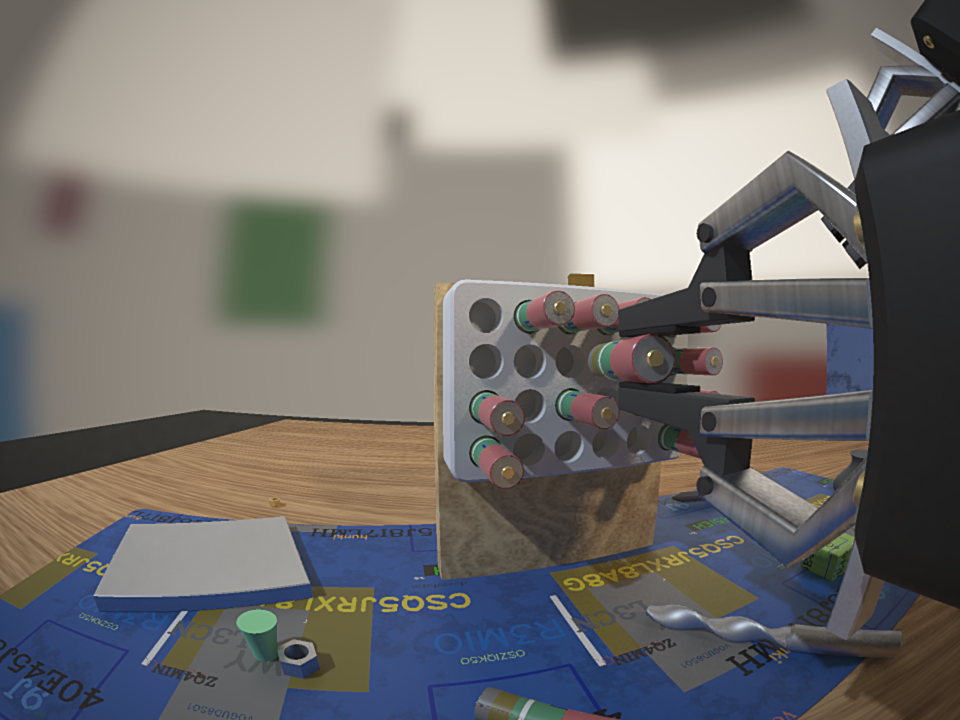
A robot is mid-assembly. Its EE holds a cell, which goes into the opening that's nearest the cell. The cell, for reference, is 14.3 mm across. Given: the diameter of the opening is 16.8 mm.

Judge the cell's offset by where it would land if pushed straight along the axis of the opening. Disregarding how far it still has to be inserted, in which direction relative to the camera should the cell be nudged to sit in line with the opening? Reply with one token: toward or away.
away
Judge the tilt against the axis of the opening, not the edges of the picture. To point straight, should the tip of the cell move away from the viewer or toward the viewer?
toward
